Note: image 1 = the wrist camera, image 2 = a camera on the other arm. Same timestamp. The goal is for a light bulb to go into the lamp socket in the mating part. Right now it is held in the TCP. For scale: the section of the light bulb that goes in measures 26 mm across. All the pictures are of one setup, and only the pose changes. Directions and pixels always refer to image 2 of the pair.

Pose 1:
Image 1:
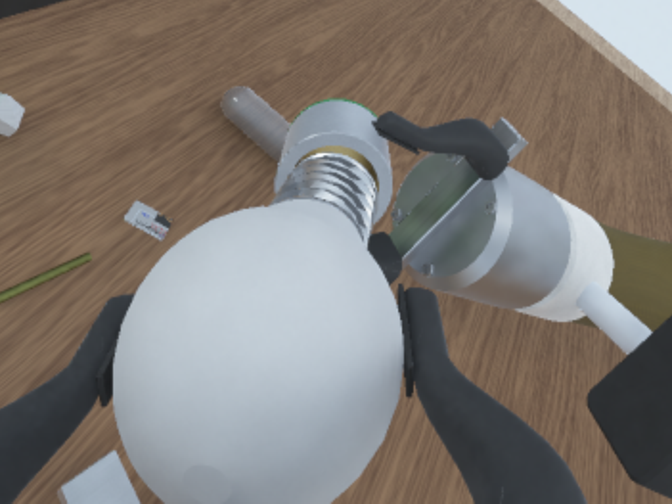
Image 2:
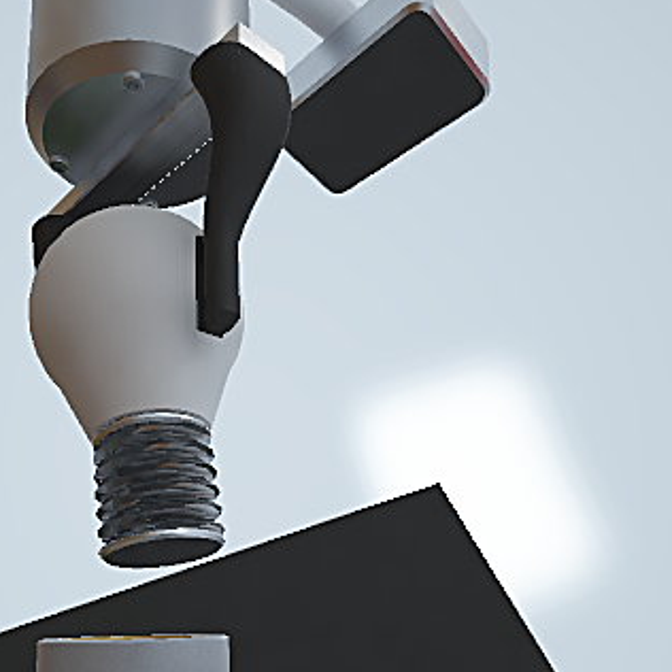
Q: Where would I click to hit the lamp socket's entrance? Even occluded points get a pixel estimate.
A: [135, 637]
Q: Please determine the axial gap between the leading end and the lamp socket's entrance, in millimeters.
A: 15.9 mm

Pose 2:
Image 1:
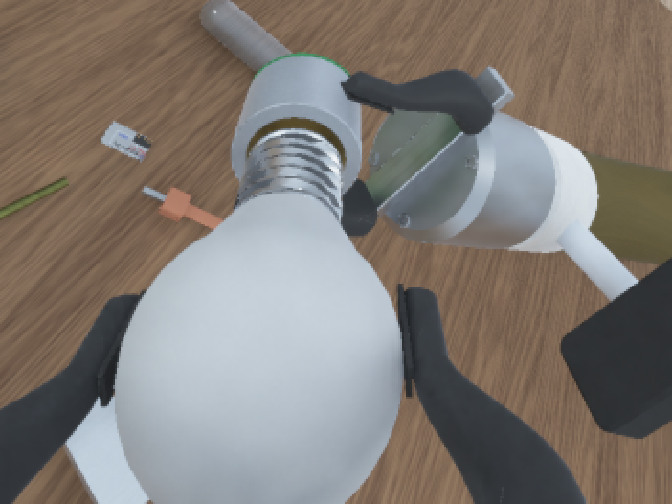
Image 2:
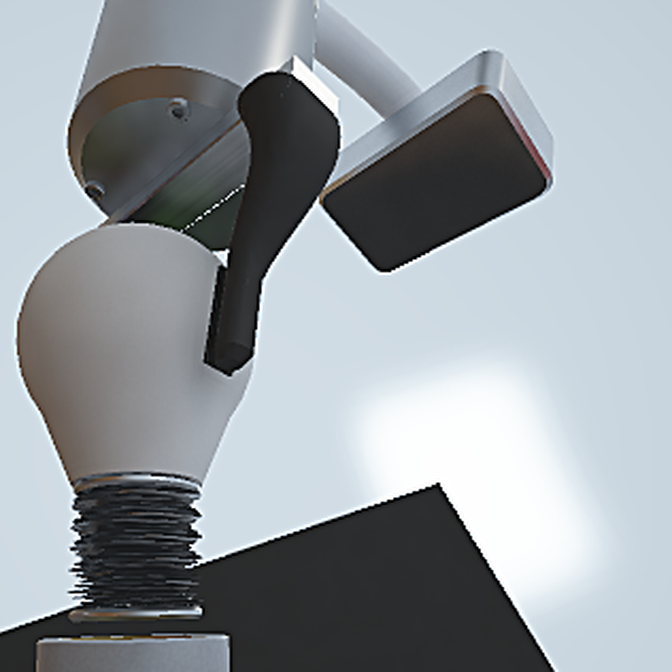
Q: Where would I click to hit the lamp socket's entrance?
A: [135, 637]
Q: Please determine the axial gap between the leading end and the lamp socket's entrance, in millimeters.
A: 3.2 mm

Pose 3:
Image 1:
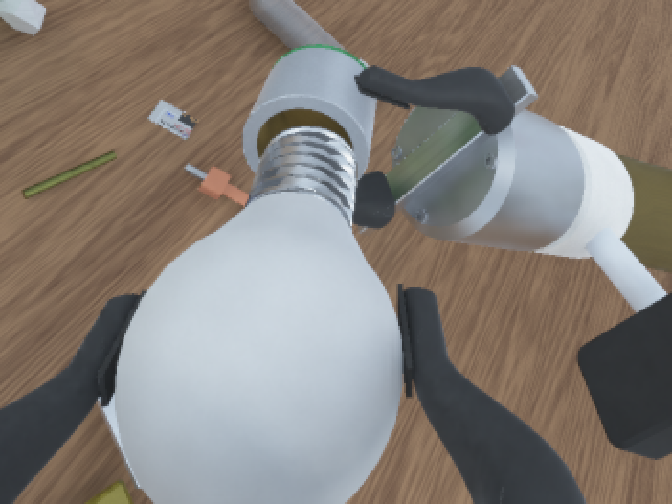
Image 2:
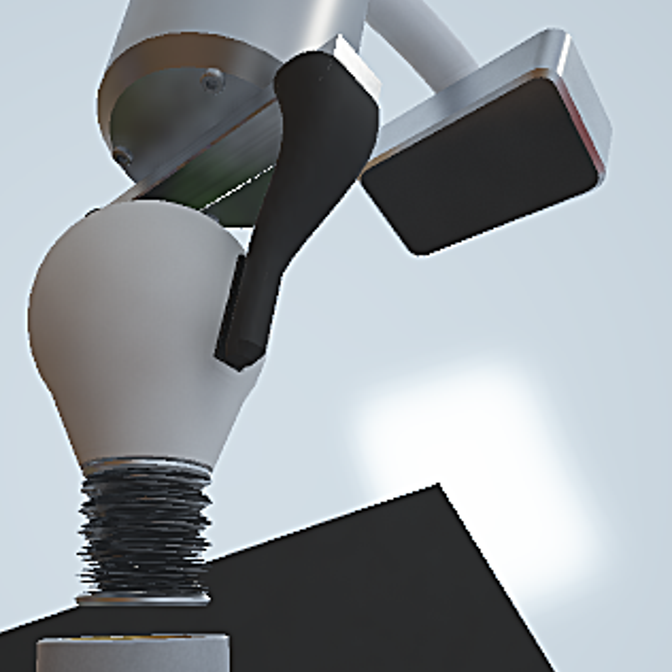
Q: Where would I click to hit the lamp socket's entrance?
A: [135, 637]
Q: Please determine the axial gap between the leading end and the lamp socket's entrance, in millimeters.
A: 5.7 mm
